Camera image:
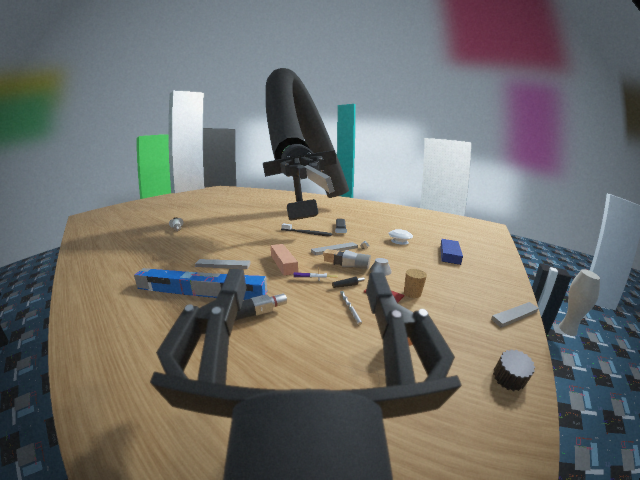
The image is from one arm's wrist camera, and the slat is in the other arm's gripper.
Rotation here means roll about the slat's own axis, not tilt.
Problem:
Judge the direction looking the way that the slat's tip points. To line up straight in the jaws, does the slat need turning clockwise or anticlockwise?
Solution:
Anticlockwise
